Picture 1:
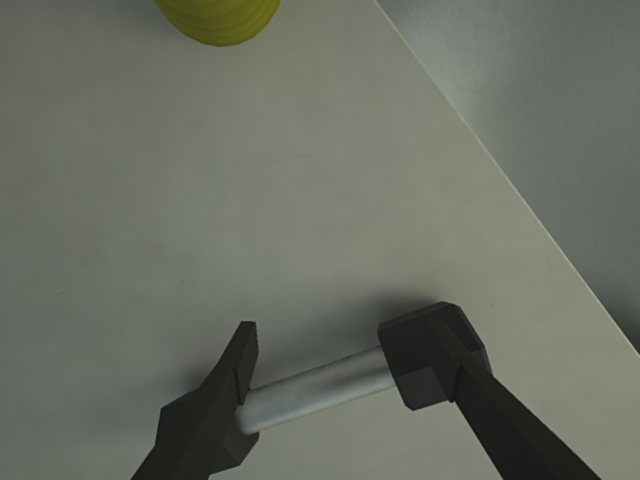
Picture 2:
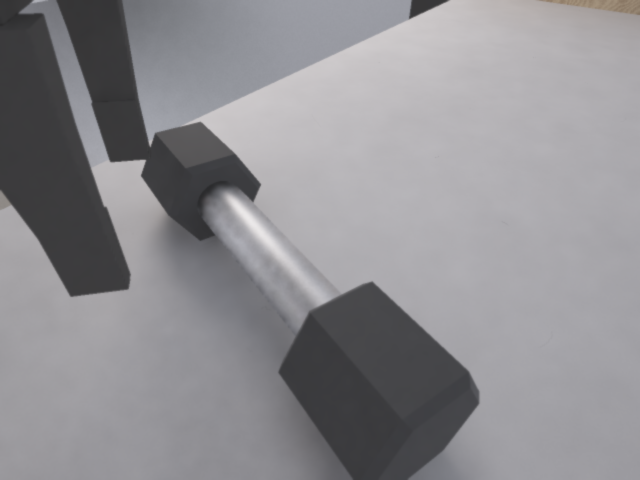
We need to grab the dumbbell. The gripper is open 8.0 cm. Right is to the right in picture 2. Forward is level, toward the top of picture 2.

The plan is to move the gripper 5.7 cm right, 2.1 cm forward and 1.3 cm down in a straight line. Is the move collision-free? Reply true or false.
false
